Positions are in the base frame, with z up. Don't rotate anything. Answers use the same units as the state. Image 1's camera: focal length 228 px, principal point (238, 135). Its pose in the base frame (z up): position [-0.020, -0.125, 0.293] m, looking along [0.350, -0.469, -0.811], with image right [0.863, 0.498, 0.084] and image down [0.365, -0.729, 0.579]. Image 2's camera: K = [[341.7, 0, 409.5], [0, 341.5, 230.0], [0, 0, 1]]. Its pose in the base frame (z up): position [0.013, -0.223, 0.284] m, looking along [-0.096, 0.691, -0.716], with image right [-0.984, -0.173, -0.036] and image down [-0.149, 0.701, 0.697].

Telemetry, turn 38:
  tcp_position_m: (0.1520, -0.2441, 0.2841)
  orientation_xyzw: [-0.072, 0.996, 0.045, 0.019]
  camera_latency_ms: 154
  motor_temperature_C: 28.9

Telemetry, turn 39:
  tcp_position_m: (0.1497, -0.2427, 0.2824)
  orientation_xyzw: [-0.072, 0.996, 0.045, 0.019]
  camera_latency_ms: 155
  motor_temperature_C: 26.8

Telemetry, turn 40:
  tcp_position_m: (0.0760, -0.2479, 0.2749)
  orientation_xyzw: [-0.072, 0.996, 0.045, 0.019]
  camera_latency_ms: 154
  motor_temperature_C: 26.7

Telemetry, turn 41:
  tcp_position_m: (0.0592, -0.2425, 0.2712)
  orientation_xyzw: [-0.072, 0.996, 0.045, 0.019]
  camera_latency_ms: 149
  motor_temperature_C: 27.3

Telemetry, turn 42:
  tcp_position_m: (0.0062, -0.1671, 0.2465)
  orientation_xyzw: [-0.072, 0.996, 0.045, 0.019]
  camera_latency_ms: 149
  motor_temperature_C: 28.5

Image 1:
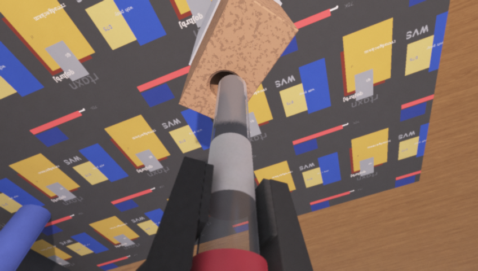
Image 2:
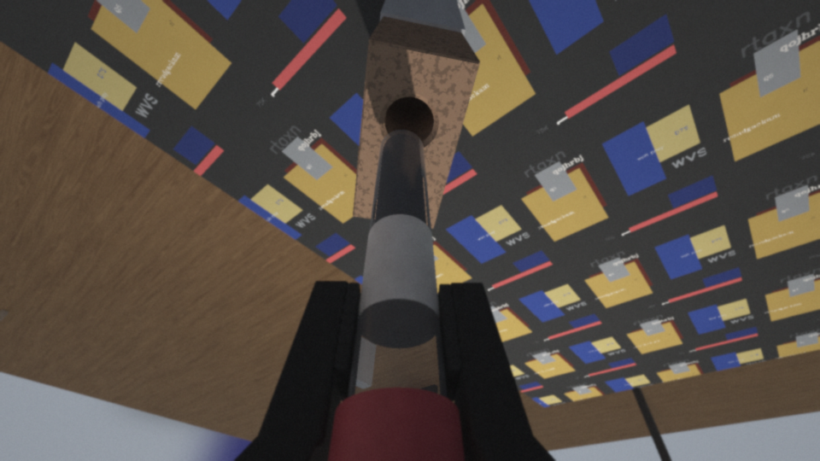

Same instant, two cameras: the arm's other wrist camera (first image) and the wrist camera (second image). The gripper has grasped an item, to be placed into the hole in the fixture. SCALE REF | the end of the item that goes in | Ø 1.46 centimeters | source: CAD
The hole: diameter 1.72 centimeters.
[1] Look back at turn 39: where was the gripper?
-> (0.1497, -0.2427, 0.2824)
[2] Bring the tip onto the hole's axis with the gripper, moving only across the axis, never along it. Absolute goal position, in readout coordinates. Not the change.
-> (0.0050, -0.1730, 0.2459)
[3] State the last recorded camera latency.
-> 149 ms
